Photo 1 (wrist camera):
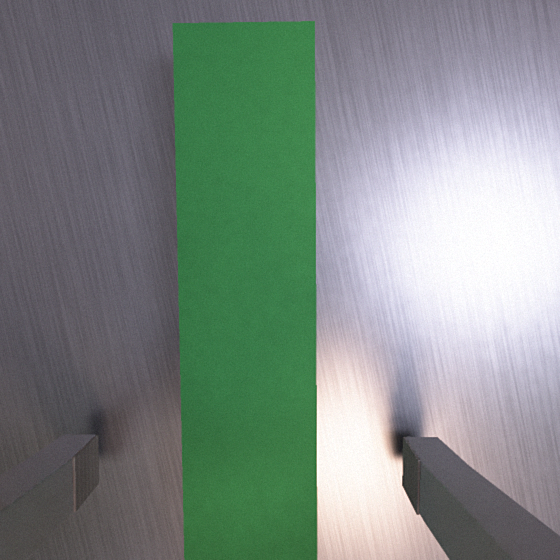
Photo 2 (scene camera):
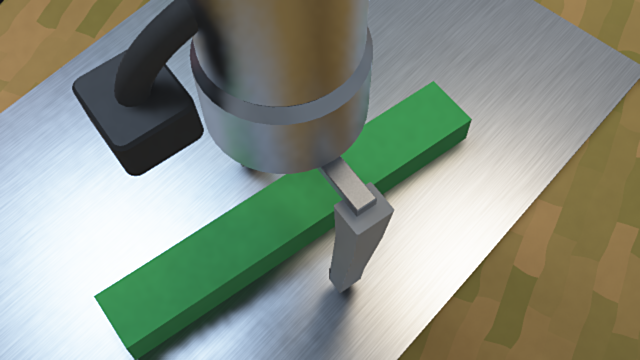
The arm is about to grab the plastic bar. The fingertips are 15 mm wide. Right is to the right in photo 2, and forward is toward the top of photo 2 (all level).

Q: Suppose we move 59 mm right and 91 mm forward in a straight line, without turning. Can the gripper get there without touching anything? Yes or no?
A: No
